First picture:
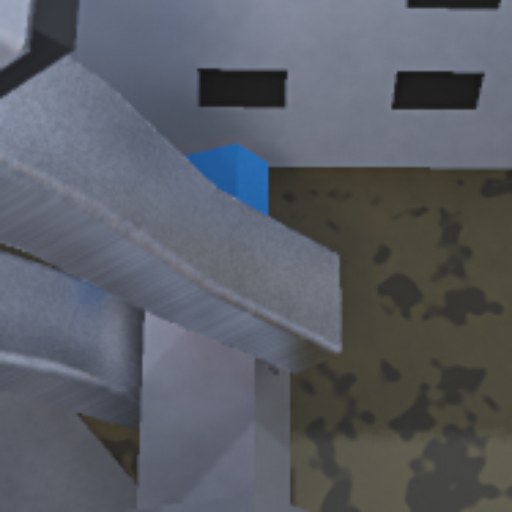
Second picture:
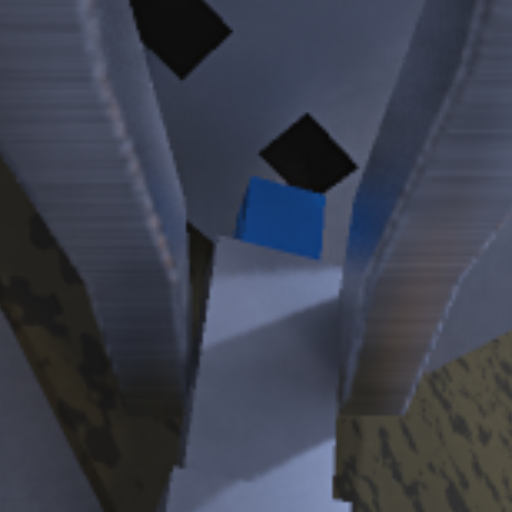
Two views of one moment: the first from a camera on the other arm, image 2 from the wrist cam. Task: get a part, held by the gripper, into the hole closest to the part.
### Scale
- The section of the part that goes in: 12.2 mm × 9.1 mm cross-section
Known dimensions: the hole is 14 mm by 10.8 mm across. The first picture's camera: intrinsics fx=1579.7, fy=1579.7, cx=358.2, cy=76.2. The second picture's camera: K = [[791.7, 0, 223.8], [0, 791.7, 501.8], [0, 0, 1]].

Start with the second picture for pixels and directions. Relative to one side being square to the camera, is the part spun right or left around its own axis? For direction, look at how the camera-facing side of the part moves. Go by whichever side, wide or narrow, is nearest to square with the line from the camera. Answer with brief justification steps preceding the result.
Across its tip, its midline runs from x=245, y=196 to x=314, y=214
Square to the camera, that would run from x=244, y=202 to x=316, y=208
So it's rolled about 12° right
So: Right
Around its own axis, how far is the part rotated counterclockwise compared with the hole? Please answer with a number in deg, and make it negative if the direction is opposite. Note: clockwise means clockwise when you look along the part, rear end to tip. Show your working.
Across its tip, its midline runs from x=245, y=196 to x=314, y=214
Matched to the hole, that would run from x=256, y=183 to x=303, y=226
So it's rolled about 33° counterclockwise
So: 33
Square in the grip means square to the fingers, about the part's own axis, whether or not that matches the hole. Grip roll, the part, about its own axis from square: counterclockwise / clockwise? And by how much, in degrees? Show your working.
Across its tip, its midline runs from x=245, y=196 to x=314, y=214
Square in the fingers, that would run from x=244, y=202 to x=316, y=208
So it's rolled about 14° clockwise
So: 14° clockwise
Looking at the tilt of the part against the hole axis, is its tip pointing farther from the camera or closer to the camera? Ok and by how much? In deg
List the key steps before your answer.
If it were straight, the part would be seen about 38° from end-on
It's seen about 44° from end-on
Its rear end leans 44 - 38 = 6° farther from the camera, so its tip points closer to the camera
So: 6° closer
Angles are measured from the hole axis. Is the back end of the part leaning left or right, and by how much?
Left, 7°
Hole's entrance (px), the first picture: x=242, y=88
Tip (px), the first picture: x=220, y=160
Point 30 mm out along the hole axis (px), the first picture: x=239, y=256
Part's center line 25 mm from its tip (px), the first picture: x=217, y=313
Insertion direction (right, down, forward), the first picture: [-0.03, -0.82, 0.57]
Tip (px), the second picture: x=280, y=205
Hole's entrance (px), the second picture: x=308, y=160
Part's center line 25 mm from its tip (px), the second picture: x=267, y=330
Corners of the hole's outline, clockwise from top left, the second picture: x=257, y=153, x=307, y=111, x=359, y=167, x=309, y=204
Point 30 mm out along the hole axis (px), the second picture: x=319, y=288
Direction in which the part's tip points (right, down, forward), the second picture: [0.11, -0.90, 0.42]
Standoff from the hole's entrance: 10.9 mm
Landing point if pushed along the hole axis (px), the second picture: x=278, y=162
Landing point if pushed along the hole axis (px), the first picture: x=221, y=102
